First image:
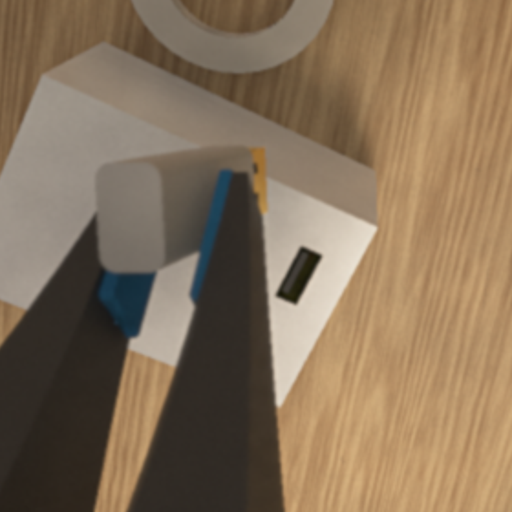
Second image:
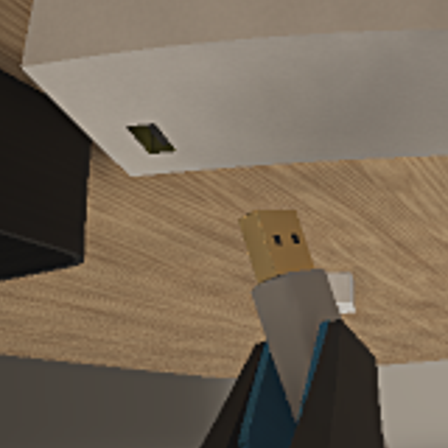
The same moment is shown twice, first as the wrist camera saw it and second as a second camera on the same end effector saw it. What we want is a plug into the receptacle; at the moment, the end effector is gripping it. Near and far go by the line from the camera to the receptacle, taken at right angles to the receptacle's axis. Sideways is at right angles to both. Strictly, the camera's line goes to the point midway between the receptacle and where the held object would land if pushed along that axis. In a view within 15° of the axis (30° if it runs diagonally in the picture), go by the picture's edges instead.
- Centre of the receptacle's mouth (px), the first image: x=298, y=275
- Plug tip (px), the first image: x=254, y=180
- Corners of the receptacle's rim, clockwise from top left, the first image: x=300, y=245, x=323, y=255, x=296, y=305, x=274, y=296
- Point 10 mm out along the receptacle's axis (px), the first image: x=294, y=298
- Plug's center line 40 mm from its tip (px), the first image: x=151, y=211
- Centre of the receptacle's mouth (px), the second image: x=152, y=139
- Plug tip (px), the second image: x=267, y=213
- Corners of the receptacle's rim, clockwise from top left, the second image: x=125, y=126, x=155, y=123, x=177, y=151, x=149, y=154
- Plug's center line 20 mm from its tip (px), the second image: x=302, y=322
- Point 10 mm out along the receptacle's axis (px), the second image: x=148, y=199
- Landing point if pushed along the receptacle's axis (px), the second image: x=267, y=167
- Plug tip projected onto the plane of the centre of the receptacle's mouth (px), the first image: x=260, y=165
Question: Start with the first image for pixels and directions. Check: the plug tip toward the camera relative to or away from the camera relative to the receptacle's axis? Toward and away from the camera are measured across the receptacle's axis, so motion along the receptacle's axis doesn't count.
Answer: Toward
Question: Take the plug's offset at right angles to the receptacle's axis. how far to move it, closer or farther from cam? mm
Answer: farther, 20.5 mm
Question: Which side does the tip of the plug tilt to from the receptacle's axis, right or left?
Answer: Right
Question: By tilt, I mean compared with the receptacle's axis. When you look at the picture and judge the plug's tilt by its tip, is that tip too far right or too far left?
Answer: The tip is too far right.
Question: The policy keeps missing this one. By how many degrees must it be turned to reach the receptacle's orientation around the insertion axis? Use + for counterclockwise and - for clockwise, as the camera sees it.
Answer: -30°
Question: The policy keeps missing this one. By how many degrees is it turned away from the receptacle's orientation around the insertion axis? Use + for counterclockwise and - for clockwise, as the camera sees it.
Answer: 30°
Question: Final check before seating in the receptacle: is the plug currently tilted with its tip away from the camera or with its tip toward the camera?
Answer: It is tilted with its tip 9° away from the camera.
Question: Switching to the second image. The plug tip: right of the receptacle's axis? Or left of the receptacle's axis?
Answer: Right
